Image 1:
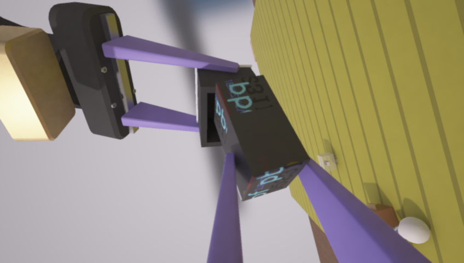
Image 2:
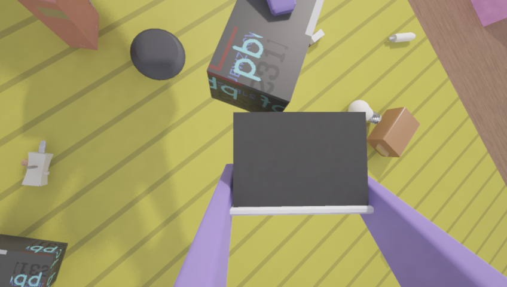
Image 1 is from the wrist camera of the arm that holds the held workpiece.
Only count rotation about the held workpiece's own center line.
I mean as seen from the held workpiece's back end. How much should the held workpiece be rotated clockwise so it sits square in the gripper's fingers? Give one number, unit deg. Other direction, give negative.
-6
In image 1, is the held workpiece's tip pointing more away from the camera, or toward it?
Away
